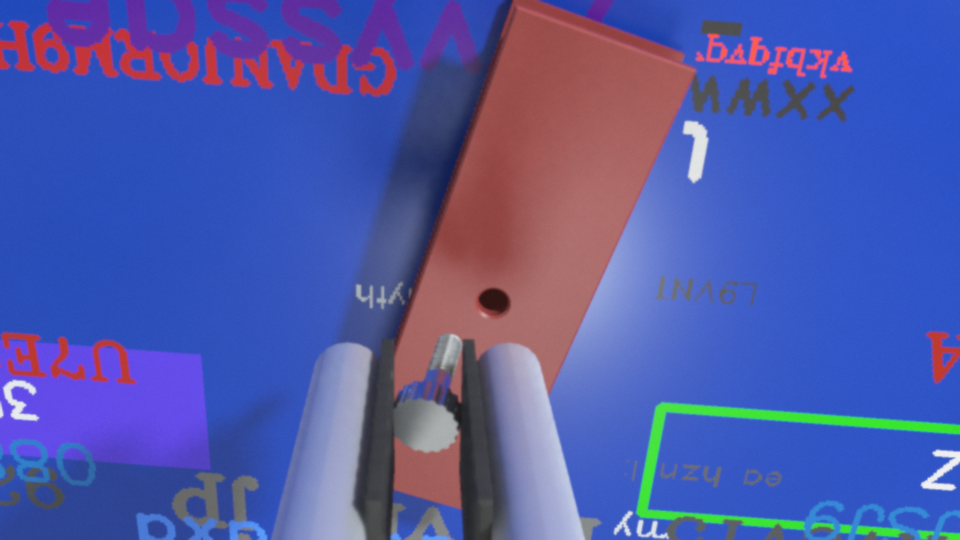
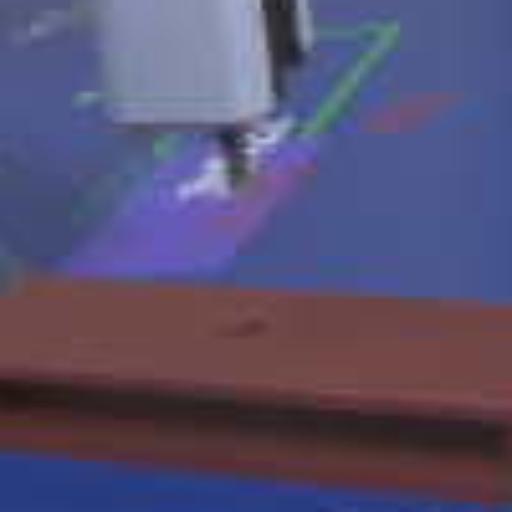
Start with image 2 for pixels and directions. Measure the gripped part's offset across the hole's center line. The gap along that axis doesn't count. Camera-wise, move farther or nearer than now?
Nearer

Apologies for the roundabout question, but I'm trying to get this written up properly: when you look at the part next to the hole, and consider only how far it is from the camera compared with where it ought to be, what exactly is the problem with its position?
It's too far from the camera

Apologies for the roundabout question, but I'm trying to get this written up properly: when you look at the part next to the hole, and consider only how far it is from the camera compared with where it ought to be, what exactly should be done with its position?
Move it closer to the camera

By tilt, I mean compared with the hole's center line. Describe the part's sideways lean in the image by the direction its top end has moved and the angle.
Left, 3°

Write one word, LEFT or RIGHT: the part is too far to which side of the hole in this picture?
RIGHT

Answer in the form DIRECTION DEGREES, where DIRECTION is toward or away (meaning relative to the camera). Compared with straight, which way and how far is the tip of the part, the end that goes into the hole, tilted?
toward 9

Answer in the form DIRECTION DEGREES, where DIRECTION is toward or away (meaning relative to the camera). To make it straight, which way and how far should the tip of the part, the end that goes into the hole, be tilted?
away 9

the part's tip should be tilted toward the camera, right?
no
